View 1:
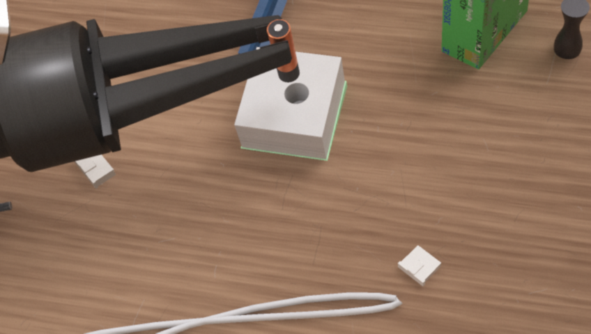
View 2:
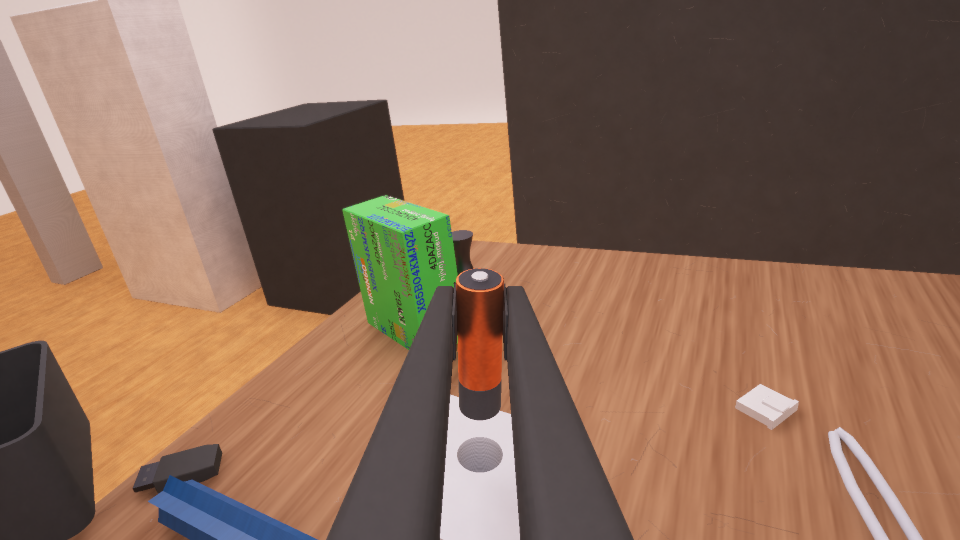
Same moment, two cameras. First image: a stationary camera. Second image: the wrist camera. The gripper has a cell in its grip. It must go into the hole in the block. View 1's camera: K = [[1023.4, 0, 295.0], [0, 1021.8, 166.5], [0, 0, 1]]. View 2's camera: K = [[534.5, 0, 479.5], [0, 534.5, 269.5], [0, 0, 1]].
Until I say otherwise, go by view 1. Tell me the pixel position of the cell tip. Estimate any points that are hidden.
(289, 73)

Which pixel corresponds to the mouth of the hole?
(296, 93)

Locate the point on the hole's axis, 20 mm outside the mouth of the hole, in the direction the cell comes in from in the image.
(292, 77)

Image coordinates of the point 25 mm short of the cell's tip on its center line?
(283, 51)

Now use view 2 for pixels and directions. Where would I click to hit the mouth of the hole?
(479, 454)

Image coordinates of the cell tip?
(480, 406)

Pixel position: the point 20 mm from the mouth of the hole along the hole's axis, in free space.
(479, 413)

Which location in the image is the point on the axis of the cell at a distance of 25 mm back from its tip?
(480, 346)

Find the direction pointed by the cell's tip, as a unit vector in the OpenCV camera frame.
[0.00, 0.88, 0.47]

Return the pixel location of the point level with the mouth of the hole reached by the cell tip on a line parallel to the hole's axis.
(480, 458)

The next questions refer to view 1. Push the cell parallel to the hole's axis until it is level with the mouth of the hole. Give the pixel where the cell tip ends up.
(293, 94)

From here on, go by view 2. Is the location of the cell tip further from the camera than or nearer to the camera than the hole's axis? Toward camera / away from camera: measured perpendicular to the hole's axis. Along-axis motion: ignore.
Nearer
